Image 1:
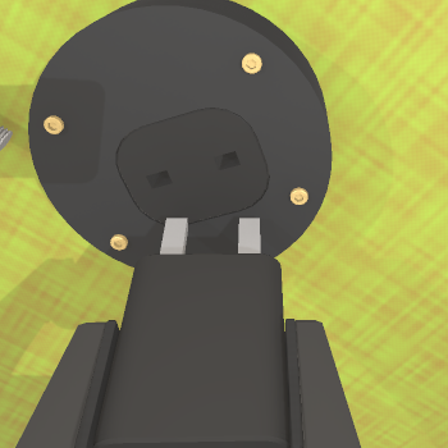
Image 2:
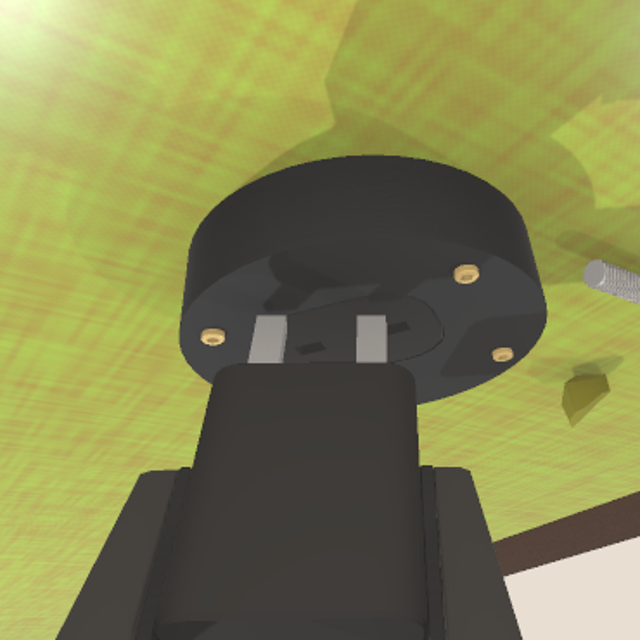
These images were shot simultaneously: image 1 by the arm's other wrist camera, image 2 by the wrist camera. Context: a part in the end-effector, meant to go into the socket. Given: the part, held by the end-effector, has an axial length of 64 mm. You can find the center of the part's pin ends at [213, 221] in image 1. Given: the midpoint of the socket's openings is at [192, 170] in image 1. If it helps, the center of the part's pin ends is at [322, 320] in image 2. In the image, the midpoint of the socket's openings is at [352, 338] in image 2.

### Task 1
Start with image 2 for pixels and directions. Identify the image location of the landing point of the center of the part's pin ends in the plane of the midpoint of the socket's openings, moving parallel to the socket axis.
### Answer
[322, 307]
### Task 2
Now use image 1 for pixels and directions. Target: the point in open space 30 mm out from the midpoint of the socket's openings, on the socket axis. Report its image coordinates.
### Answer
[169, 229]
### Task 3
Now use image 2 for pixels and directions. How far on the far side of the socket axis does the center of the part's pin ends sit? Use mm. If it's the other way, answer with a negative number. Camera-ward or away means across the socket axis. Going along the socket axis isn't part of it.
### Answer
-15.6
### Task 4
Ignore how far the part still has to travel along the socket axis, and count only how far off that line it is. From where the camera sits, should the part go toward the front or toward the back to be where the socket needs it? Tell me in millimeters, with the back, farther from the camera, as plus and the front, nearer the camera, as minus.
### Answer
+15.6 mm
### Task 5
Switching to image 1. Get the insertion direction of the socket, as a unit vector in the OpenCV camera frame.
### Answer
[0.05, -0.43, 0.90]
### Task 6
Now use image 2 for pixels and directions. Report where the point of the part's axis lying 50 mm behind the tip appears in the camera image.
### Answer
[302, 547]
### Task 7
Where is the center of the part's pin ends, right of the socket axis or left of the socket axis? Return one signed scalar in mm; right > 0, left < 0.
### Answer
-6.7
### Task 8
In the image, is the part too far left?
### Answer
Yes
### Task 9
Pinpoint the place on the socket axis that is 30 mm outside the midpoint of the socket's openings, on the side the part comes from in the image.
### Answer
[359, 462]
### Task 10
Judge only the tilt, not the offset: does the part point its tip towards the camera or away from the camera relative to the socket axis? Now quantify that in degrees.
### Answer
Away, 13.6°
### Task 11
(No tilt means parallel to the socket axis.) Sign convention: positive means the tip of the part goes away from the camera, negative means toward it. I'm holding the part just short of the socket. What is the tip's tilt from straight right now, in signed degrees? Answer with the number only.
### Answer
13.6
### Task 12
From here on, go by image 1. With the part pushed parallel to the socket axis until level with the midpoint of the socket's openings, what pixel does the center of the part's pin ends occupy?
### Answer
[215, 215]
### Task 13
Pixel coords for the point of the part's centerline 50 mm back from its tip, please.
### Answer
[199, 388]
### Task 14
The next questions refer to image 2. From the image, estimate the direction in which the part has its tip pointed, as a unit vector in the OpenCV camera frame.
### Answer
[-0.02, -0.63, 0.78]
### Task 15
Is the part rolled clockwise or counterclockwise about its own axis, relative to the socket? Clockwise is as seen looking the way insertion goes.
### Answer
Clockwise
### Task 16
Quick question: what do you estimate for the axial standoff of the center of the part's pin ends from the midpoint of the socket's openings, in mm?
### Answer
3.2 mm
